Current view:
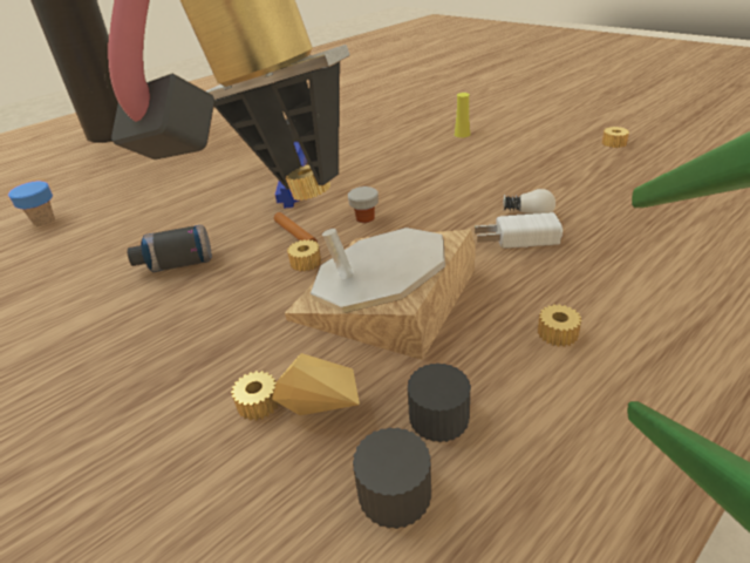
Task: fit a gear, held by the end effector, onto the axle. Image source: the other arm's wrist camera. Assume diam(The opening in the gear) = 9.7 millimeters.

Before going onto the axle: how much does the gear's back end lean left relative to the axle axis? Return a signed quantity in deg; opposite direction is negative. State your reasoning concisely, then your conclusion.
Leading end at (312, 191)
10 mm back along its center line: (306, 176)
If it were straight, that would be at (306, 176)
The difference has a component of 0.7 px right
At about 1.66 px/mm, that's 0.7 / 1.66 = 0.4 mm
Its back end leans asin(0.4 / 10) = 2° that way, so its leading end points left
Answer: -2

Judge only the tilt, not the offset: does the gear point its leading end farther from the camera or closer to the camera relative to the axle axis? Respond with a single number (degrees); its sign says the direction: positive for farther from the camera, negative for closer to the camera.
3

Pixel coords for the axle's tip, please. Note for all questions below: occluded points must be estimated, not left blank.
(329, 232)

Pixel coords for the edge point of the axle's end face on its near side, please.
(330, 234)

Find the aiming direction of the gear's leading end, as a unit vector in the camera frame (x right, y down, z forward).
[0.27, 0.83, 0.49]

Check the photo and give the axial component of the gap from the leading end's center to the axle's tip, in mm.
28.7 mm

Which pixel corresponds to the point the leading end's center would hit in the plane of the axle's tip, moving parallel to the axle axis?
(329, 232)
